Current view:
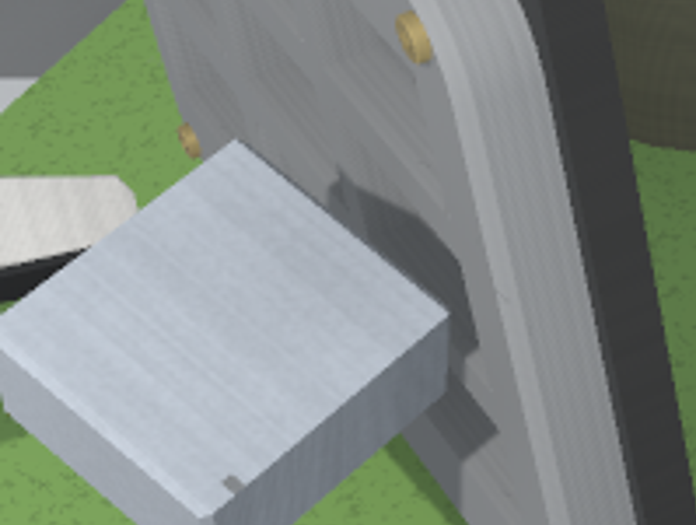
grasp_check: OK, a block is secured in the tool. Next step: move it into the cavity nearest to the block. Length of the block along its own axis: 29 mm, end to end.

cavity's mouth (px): (411, 249)
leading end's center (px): (348, 261)
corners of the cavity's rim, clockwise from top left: (334, 110), (459, 261), (491, 393), (368, 238)
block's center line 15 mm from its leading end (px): (225, 361)
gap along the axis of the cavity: 6 mm
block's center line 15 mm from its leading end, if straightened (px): (192, 325)
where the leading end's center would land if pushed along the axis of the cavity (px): (405, 237)

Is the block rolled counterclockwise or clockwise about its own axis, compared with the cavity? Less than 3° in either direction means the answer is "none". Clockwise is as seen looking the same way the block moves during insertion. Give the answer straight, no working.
clockwise

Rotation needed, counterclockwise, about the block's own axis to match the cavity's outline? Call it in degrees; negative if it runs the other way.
23

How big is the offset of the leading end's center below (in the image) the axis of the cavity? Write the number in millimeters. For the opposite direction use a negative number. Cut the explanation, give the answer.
-1

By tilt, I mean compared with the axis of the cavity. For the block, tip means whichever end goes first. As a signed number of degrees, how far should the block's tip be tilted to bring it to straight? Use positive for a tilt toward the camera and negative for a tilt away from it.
+12°

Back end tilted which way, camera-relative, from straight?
Toward the camera.

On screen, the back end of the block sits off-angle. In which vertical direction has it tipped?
Down

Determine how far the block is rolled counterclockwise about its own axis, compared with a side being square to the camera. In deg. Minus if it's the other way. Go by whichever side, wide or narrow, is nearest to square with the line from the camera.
24
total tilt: 20°
